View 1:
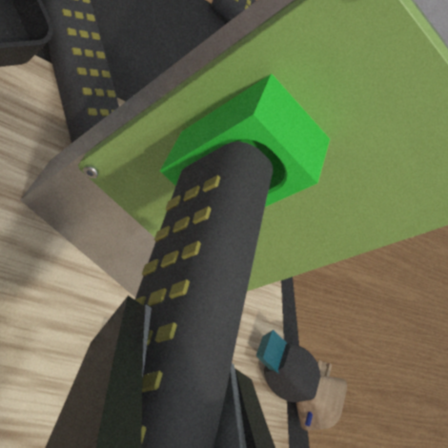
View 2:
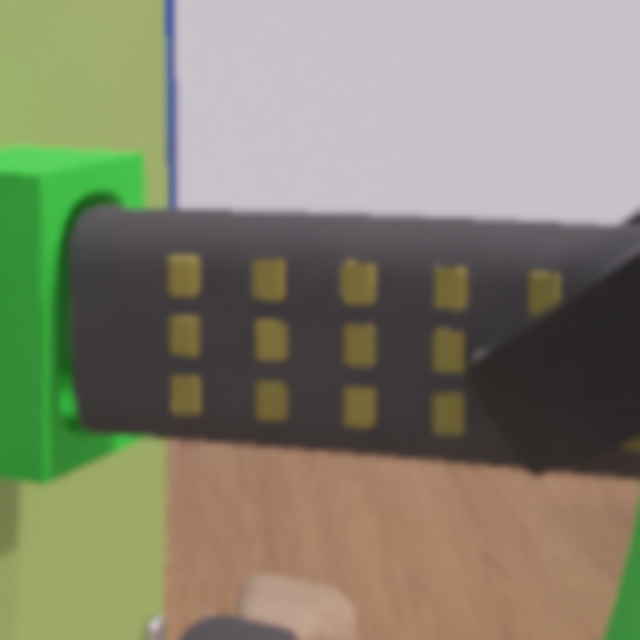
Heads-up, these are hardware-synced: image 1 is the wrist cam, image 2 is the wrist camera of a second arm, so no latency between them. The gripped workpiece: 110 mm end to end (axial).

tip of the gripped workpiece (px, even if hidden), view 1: [224, 173]
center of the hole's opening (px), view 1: [234, 176]
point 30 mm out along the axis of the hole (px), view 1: [205, 246]
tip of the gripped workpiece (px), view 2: [96, 320]
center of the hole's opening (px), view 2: [97, 314]
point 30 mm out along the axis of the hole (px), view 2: [290, 336]
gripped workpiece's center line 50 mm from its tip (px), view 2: [444, 339]
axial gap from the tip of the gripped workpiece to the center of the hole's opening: 2.0 mm
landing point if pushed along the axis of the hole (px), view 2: [84, 318]
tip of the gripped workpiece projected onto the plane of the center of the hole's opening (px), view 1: [226, 169]

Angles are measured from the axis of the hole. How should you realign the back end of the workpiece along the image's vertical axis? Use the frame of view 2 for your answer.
Tilt it down

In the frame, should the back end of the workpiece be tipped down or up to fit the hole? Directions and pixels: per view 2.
down

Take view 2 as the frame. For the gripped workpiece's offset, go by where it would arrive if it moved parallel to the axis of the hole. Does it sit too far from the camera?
No.

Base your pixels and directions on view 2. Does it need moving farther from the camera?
Yes.

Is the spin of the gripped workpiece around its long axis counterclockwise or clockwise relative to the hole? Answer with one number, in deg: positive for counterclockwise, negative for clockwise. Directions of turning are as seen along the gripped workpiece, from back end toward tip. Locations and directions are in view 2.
-1.9

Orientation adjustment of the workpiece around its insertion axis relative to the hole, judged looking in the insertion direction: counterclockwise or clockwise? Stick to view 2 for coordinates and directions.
counterclockwise

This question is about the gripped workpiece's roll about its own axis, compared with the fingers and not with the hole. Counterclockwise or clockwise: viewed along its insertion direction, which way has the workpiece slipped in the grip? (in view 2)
It has slipped clockwise in the grip.

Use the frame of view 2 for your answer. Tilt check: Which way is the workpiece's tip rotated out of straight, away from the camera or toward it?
The tip is rotated 4.3° toward the camera.

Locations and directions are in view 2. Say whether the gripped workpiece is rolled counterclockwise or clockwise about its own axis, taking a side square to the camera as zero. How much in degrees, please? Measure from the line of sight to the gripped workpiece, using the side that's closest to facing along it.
counterclockwise, 9.1 deg

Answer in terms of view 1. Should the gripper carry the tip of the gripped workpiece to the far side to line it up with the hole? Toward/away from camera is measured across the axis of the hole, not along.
yes

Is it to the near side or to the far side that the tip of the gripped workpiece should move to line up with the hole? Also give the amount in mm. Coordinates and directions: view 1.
far side, 1.8 mm

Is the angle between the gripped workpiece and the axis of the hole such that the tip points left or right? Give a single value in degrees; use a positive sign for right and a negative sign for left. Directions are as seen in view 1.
-5.5

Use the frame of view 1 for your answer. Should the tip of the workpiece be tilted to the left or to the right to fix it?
The tip should be tilted to the right.
